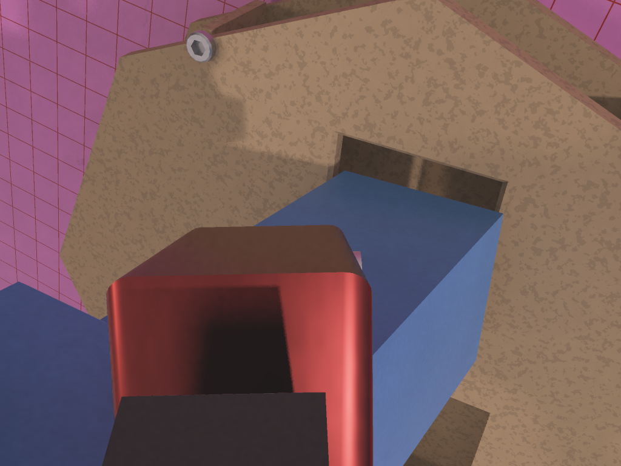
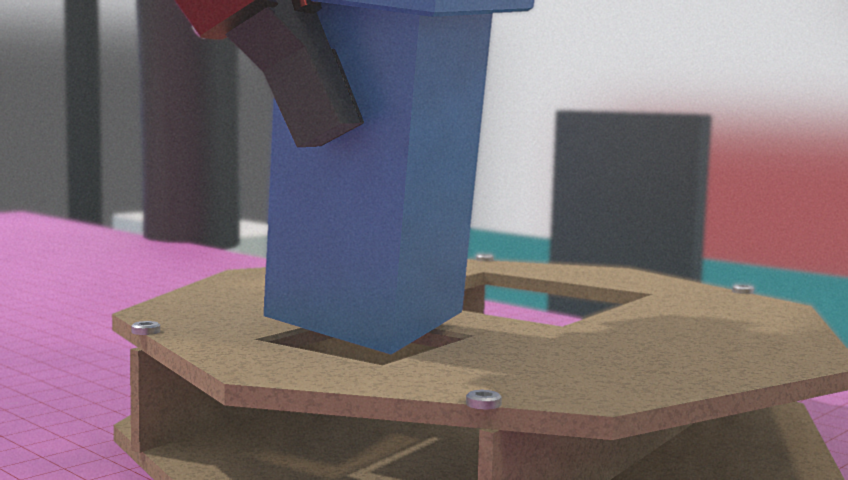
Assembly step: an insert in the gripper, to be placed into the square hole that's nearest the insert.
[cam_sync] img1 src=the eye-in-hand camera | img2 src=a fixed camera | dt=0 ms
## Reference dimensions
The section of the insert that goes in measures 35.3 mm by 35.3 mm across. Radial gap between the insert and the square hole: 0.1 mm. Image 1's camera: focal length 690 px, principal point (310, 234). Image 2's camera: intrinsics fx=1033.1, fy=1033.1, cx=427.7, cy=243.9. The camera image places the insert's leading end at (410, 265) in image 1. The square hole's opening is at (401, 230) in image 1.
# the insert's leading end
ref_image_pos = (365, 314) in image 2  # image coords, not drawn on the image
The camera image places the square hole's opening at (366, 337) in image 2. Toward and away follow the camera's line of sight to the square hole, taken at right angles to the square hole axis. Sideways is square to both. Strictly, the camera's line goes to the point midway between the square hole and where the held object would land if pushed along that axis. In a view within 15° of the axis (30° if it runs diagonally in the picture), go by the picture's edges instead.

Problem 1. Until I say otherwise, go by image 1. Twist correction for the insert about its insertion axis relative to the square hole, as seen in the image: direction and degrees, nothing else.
clockwise 6°

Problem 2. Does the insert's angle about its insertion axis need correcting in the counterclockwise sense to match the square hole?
No.

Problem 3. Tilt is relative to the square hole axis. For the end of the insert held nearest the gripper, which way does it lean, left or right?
left

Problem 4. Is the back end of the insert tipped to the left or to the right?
left

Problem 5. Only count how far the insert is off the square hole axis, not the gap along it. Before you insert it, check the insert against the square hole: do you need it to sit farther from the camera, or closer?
Closer

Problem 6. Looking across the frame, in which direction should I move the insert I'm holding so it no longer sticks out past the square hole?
To the left.

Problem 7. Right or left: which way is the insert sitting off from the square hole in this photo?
right

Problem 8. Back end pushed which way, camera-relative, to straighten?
Away from the camera.

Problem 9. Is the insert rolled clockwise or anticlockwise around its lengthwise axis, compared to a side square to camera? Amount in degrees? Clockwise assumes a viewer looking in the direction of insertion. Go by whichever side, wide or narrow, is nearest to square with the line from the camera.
Anticlockwise, 33°
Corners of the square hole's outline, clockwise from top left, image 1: (336, 135), (501, 184), (462, 318), (320, 267)
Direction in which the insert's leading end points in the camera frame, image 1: [0.54, -0.37, 0.76]
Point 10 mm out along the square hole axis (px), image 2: (367, 296)
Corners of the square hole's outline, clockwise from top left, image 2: (260, 339), (354, 315), (469, 335), (381, 363)
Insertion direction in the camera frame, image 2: [-0.03, 0.99, 0.13]
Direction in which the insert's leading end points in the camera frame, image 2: [-0.09, 0.95, 0.29]
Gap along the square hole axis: 4.3 mm
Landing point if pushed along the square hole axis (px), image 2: (365, 331)
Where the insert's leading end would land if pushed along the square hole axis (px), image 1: (416, 254)
